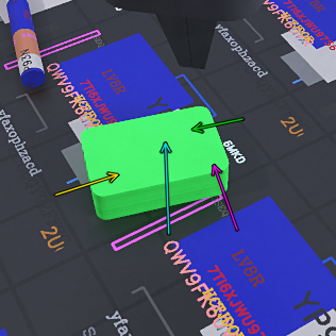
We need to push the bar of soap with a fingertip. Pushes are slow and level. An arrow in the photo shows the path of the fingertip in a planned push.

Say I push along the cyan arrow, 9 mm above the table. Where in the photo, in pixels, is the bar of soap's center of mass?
(154, 161)

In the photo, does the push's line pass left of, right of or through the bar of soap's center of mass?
Right of it

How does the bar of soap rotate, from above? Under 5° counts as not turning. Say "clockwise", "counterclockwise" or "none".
counterclockwise
